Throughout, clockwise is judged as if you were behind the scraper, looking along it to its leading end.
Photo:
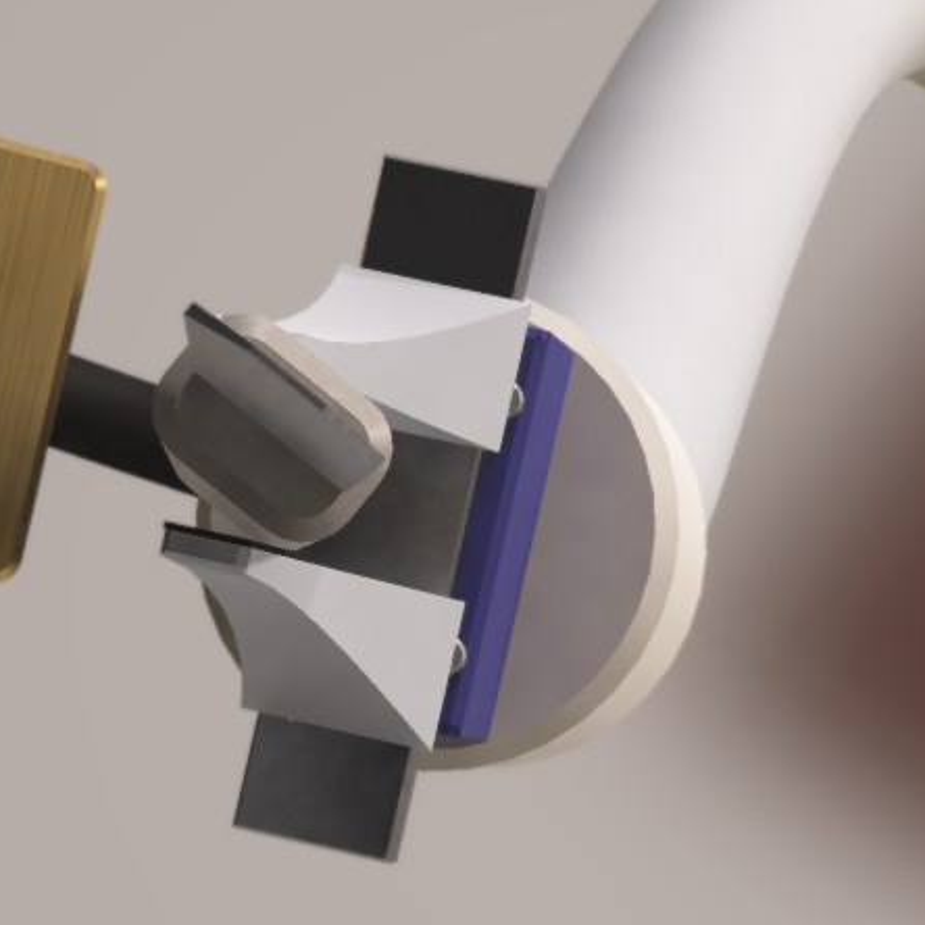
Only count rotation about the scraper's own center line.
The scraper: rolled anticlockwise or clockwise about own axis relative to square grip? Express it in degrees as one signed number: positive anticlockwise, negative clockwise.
26.3
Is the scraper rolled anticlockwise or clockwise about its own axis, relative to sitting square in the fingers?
anticlockwise
